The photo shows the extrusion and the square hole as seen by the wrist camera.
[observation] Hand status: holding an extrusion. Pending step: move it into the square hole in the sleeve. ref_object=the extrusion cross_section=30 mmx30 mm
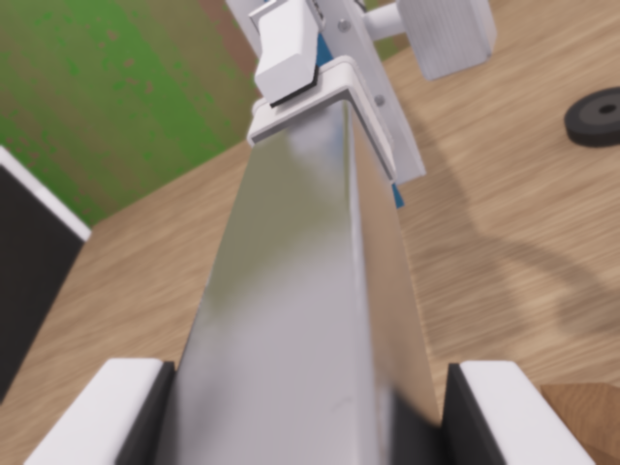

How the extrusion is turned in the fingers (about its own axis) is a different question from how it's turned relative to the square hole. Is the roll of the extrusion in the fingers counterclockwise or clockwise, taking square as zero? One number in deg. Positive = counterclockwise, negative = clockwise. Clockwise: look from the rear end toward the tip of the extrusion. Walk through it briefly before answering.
Across its tip, its midline runs from (277, 189) to (371, 145)
Square in the fingers, that would run from (269, 166) to (376, 169)
So it's rolled about 29° counterclockwise
=> 29
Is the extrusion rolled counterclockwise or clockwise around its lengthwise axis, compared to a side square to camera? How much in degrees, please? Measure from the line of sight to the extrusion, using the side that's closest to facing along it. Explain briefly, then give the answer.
Across its tip, its midline runs from (277, 189) to (371, 145)
Square to the camera, that would run from (269, 166) to (376, 170)
So it's rolled about 30° counterclockwise
=> counterclockwise, 30°
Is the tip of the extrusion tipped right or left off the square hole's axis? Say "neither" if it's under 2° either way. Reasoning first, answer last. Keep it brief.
Tip at (322, 168)
50 mm back along its center line: (318, 283)
If it were straight, that would be at (318, 283)
The difference has a component of 0.5 px left
At about 5.17 px/mm, that's 0.5 / 5.17 = 0.1 mm
Its rear end leans asin(0.1 / 50) = 0° that way
=> neither
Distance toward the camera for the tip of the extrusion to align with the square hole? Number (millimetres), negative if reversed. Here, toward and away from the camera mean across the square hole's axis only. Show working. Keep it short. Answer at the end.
Tip at (322, 168), square hole at (323, 159)
Gap along the axis ≈ 5.8 mm
Pushed straight in, it lands at (323, 159)
Its miss has a component of 0.0 px toward the camera
Scale that way ≈ 3.15 px/mm
Offset = 0.0 / 3.15 = 0.0 mm
=> 0.0
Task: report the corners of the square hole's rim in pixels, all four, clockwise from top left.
(250, 138), (347, 87), (393, 179), (302, 219)
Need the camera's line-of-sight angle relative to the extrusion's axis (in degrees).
26°
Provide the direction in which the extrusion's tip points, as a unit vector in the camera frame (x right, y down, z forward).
[0.04, -0.56, 0.83]
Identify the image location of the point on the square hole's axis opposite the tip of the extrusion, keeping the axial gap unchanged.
(323, 168)
